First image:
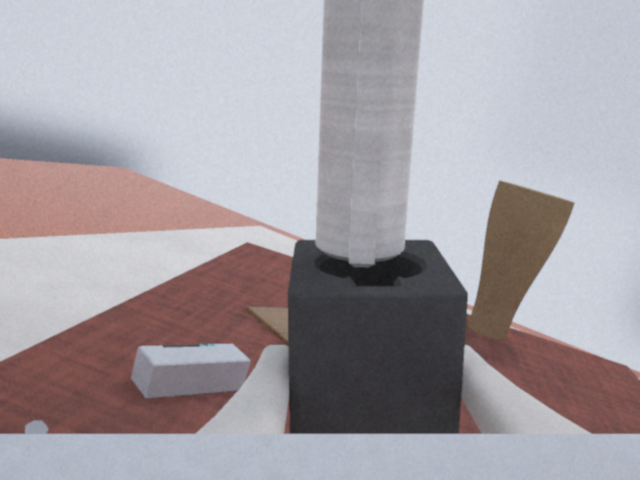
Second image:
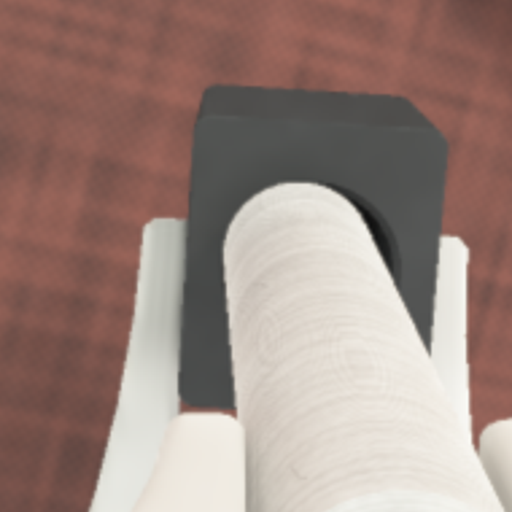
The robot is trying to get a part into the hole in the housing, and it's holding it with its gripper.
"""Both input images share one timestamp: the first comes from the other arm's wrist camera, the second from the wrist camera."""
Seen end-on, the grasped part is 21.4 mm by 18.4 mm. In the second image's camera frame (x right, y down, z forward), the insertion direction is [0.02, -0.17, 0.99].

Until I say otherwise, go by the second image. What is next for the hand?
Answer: Tilt the part's tail end 2° toward the top of the picture, pivoting on its tip. Move the part 2 mm to the right and 3 mm toward the bottom of the picture. Then push it straight in.
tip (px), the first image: (359, 248)
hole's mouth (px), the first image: (370, 262)
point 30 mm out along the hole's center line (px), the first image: (373, 113)
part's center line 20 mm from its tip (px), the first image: (364, 152)
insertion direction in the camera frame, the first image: [0.00, 0.97, 0.26]
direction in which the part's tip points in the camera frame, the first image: [-0.03, 0.95, 0.30]
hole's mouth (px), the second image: (311, 270)
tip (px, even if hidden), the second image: (296, 252)
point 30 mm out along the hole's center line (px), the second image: (322, 326)
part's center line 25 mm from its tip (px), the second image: (311, 304)
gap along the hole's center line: 2 mm
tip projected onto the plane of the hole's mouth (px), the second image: (296, 249)
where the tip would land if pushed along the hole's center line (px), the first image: (359, 259)

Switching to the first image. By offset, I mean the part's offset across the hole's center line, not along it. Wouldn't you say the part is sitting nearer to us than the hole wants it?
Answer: No

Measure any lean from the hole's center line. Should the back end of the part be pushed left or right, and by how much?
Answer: Left, 2°

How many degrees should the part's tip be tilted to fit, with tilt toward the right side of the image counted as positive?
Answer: 2°
